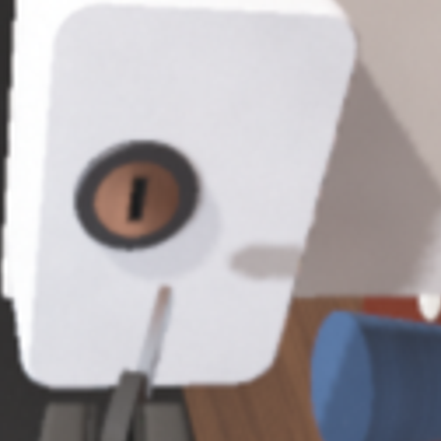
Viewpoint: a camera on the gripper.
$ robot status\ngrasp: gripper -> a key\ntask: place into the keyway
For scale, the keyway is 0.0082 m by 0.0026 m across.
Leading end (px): (168, 293)
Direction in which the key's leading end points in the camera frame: [0.20, -0.62, 0.76]
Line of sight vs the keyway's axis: 33°
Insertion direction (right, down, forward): [-0.16, -0.63, 0.76]
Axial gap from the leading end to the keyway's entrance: 8 mm
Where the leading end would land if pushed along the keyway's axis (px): (158, 263)
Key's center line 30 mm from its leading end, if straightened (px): (210, 422)
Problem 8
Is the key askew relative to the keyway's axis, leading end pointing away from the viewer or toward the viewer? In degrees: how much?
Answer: Away, 6°
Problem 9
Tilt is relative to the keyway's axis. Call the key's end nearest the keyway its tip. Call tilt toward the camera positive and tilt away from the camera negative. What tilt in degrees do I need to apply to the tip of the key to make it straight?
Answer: +6°
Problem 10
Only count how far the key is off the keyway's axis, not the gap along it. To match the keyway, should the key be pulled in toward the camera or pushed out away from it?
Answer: Pulled in
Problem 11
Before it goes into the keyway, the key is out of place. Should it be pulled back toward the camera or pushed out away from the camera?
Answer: Pulled back
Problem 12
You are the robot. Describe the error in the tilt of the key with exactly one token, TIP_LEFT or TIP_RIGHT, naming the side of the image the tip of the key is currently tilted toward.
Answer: TIP_RIGHT
